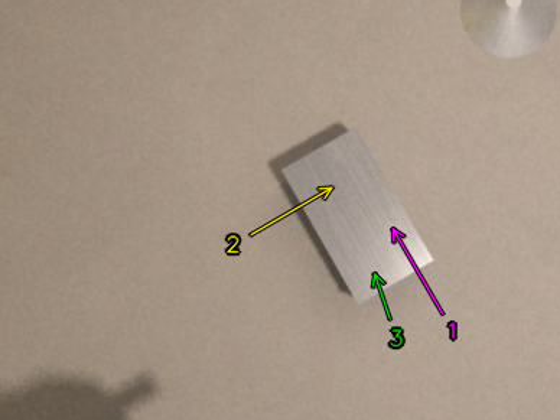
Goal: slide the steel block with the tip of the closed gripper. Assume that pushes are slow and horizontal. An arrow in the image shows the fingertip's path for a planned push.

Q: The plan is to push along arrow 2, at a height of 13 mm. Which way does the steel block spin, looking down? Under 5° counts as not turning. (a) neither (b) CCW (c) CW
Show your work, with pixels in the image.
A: The push goes from (250, 234) to (331, 187).
In the image, it goes mostly right.
The center of mass is at (357, 215).
The push's line passes above the center of mass.
Pushing right, above the center of mass, turns it clockwise.
Answer: c
